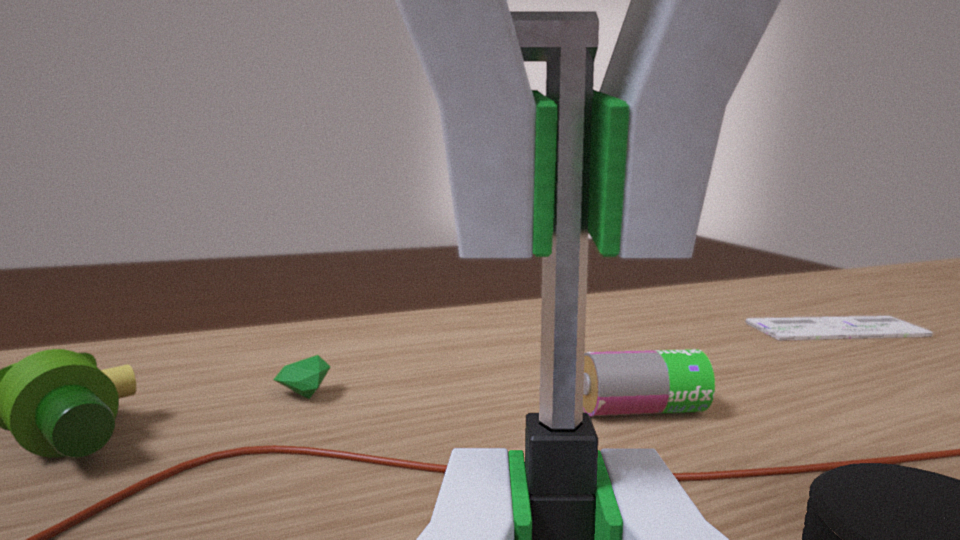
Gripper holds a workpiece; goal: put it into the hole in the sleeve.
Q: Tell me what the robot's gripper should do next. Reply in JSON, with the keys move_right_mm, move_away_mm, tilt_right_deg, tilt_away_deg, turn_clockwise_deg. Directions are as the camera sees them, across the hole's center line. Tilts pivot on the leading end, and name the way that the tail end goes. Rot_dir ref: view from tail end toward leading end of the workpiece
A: {"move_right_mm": 0.0, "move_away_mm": 0.0, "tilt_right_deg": 0, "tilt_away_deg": 0, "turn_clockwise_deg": 0}
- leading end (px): (560, 422)
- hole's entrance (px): (560, 423)
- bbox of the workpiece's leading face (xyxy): [540, 414, 581, 430]
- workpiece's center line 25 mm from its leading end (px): (565, 232)
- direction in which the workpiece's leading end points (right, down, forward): [0.00, 0.98, 0.21]
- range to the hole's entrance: 9.0 cm
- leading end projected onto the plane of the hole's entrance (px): (560, 423)
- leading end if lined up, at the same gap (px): (560, 422)
